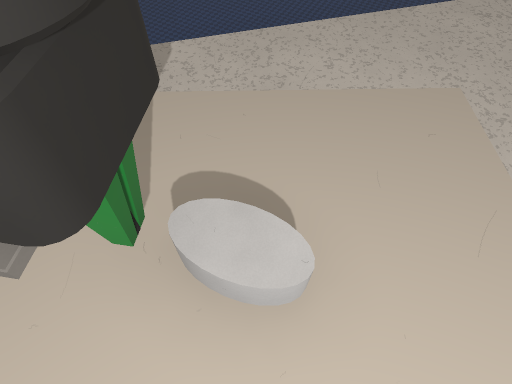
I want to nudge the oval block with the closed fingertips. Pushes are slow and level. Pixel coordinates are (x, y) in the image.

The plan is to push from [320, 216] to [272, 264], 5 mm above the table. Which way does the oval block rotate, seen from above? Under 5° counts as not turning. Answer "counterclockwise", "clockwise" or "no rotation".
clockwise
